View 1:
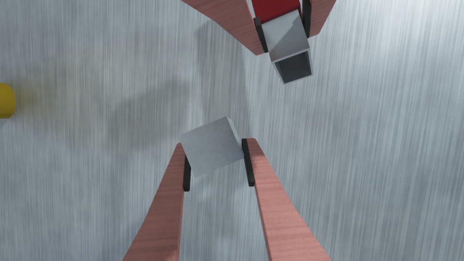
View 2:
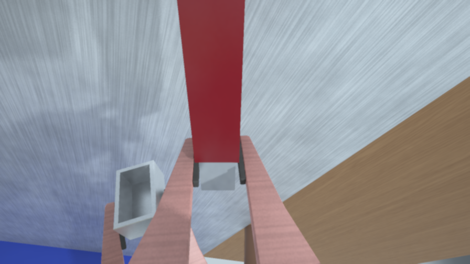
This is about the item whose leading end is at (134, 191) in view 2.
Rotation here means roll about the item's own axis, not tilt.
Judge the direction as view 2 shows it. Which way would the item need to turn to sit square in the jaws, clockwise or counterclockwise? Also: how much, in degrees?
counterclockwise, 7.8 degrees
